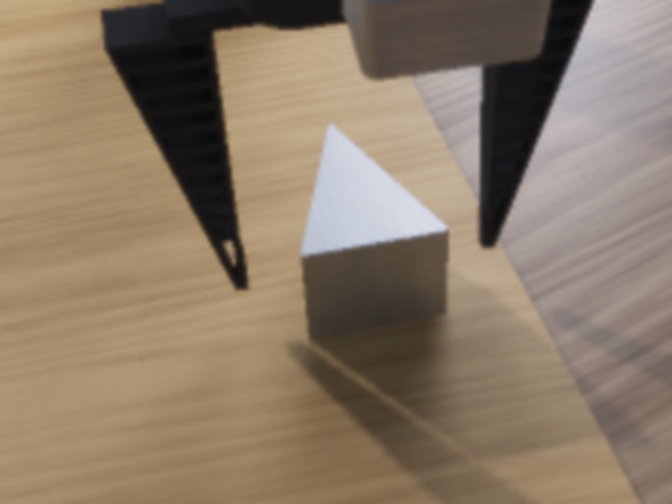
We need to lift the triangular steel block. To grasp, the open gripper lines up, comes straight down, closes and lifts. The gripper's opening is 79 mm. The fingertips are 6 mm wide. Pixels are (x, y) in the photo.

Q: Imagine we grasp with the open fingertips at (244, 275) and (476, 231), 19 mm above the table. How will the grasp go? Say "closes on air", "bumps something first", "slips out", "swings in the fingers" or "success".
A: success
